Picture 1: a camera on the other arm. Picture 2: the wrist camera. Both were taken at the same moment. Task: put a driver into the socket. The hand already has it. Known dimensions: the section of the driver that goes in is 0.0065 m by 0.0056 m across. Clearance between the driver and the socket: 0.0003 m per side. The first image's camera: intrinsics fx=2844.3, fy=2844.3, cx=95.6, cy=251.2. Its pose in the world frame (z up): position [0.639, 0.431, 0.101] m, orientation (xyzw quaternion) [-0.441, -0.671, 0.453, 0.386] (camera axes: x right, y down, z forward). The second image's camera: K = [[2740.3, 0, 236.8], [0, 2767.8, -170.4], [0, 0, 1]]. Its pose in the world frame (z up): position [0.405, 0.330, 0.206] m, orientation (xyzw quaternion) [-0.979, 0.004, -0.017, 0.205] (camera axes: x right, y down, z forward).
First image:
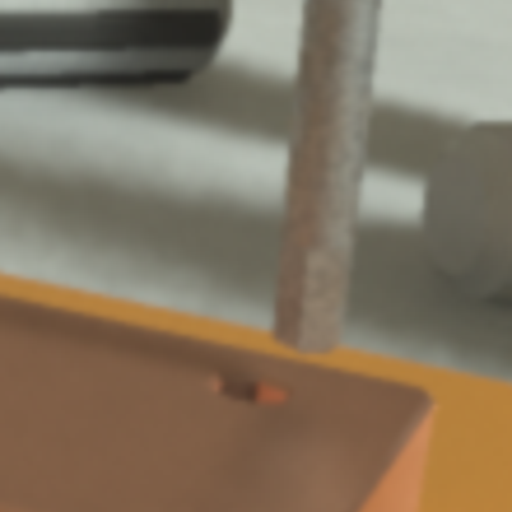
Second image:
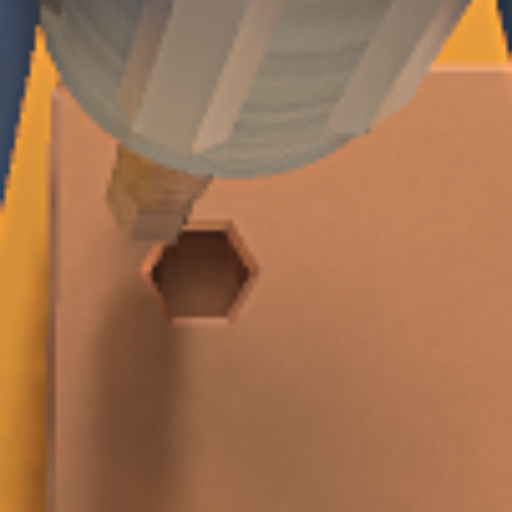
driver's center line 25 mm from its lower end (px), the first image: (335, 71)

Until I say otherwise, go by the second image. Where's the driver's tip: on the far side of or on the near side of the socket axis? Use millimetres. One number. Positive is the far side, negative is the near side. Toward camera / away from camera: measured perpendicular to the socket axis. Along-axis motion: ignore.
3.6

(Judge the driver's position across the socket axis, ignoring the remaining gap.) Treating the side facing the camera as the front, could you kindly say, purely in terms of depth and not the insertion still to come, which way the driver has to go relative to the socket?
Toward the front
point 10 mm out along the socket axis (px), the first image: (264, 278)
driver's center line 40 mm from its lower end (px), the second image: (218, 16)
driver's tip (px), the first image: (307, 341)
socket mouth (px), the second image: (200, 271)

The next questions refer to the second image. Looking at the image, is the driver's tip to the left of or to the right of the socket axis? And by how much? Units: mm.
left, 3.6 mm

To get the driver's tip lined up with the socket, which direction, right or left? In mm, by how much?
right, 3.6 mm
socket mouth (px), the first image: (249, 386)

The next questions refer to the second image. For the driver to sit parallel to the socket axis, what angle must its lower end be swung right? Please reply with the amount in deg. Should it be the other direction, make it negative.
5

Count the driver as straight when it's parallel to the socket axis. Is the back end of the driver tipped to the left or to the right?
right
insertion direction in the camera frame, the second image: [-0.03, 0.40, 0.92]
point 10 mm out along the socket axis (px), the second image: (203, 232)

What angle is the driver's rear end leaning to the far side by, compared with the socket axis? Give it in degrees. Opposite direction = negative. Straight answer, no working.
-1
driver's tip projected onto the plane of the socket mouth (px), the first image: (300, 384)
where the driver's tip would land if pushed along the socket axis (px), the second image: (150, 218)
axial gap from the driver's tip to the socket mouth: 4.0 mm
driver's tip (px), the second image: (150, 202)

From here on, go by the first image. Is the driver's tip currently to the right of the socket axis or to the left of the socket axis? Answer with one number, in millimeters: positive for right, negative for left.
4.4

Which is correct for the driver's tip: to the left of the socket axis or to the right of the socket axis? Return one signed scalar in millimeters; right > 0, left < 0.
4.4
